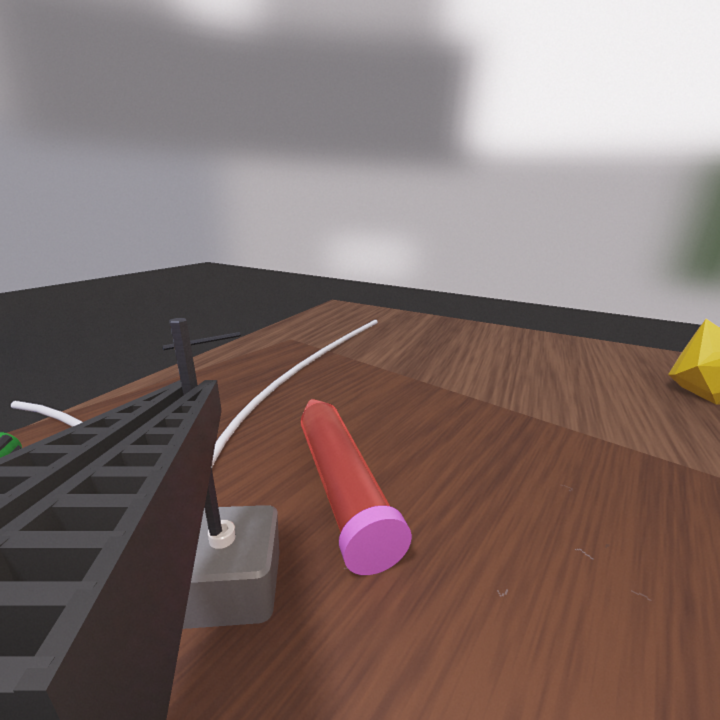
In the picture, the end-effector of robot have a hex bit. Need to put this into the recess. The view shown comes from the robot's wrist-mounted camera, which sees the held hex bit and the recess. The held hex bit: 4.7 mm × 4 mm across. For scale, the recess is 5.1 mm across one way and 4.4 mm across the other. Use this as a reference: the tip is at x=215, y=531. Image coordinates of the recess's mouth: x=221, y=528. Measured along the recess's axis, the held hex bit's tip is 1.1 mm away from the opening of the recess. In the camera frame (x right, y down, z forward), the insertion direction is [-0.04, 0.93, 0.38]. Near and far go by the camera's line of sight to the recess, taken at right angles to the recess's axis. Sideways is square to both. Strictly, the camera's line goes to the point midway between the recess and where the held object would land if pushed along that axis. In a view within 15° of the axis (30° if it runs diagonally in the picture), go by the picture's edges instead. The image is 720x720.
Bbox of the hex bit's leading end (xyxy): [208, 527, 222, 536]
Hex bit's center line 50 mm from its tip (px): x=192, y=399
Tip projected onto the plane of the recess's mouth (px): x=216, y=534
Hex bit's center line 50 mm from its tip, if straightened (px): x=198, y=400
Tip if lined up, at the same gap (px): x=220, y=526

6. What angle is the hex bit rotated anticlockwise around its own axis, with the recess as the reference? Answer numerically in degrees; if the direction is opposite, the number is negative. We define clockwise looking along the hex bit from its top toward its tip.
-5.9

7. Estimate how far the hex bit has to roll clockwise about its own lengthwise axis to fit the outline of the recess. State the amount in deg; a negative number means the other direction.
-5.9

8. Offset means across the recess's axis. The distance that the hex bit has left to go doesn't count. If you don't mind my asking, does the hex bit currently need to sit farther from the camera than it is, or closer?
farther

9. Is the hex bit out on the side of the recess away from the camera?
No

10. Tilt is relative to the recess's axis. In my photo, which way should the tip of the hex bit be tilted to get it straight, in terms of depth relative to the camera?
Away from the camera

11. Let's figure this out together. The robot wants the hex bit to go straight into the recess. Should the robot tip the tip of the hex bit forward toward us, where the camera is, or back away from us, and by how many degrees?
Back away from us, 1.6 degrees.
